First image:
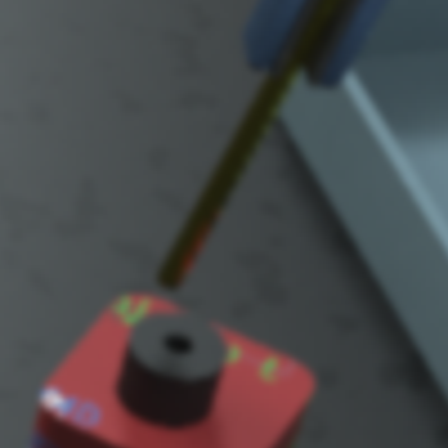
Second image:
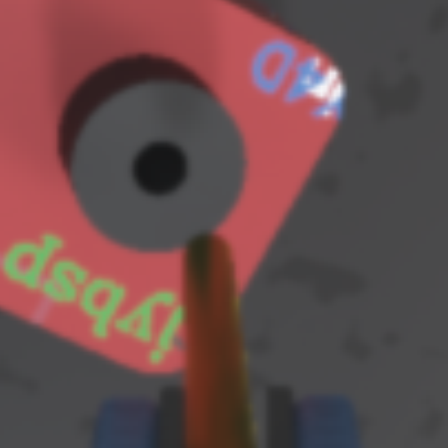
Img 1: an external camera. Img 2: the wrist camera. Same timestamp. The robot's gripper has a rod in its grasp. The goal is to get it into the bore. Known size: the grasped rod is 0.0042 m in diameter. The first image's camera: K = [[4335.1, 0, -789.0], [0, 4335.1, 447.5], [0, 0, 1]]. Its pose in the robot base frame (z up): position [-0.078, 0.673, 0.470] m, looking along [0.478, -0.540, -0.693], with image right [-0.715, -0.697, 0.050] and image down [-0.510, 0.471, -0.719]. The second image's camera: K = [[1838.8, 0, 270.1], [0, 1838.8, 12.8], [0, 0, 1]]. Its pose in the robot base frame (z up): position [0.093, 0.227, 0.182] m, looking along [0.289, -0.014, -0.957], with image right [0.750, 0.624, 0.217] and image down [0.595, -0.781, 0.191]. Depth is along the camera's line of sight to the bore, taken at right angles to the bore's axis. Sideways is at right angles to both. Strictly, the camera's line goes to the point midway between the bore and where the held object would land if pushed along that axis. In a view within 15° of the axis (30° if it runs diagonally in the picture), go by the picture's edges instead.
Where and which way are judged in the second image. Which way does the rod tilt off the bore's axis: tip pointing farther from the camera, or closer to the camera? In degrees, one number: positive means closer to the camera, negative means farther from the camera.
-8.3
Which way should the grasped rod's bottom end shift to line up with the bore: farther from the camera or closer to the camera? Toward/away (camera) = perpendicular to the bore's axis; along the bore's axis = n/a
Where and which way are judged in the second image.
Closer
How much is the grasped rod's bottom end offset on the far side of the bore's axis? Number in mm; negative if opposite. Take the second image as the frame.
6
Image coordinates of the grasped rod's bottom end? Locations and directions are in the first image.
(168, 280)
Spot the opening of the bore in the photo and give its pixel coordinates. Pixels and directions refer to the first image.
(178, 343)
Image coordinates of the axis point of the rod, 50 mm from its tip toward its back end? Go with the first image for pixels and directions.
(298, 46)
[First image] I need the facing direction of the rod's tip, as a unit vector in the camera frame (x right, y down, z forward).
[-0.21, 0.64, 0.74]
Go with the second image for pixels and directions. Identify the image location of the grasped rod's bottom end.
(207, 257)
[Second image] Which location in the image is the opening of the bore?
(160, 168)
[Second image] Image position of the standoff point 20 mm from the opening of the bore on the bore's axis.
(203, 241)
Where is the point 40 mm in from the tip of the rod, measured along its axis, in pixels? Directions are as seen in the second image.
(219, 427)
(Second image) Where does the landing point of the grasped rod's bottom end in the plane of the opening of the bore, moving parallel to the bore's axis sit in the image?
(191, 229)
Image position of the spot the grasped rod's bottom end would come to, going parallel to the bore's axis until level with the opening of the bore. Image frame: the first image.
(158, 317)
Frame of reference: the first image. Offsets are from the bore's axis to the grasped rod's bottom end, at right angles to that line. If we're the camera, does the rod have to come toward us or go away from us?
toward us
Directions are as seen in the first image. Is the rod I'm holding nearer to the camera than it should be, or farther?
It's farther than it should be.
